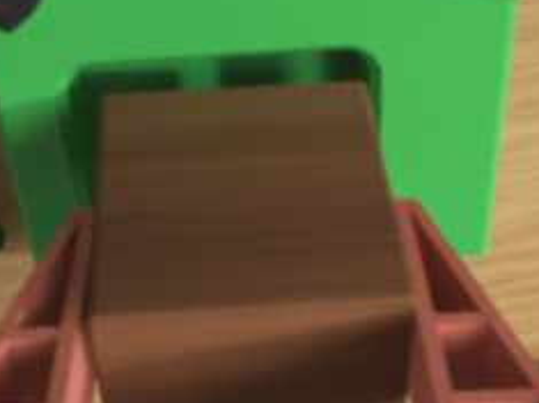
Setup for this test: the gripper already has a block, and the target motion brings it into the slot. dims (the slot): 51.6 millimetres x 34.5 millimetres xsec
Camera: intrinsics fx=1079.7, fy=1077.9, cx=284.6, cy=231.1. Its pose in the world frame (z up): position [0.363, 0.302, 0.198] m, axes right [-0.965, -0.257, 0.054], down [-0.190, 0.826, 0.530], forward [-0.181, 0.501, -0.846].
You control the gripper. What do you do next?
It's lined up and straight, so slide it straight in.

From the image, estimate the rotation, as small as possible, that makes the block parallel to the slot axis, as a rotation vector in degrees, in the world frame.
[0, 2, 0]

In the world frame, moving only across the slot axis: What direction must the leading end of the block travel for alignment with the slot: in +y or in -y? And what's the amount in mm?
+y, 1.1 mm

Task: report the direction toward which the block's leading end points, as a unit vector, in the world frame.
[0.08, -0.17, -0.98]

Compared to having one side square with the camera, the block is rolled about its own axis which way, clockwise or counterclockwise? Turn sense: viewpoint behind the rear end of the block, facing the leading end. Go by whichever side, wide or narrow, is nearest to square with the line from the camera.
Clockwise

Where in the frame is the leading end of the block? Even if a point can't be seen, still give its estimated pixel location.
(236, 149)

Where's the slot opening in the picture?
(224, 146)

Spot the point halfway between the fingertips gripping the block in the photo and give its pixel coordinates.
(247, 237)

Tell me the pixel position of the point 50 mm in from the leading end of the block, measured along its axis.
(256, 369)

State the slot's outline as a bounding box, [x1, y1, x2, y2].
[60, 53, 371, 228]

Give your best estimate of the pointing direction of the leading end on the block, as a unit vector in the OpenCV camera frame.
[-0.09, -0.68, 0.73]

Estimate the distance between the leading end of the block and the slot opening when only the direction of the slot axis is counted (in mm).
2.0 mm

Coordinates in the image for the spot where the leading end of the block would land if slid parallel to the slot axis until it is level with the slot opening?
(235, 142)
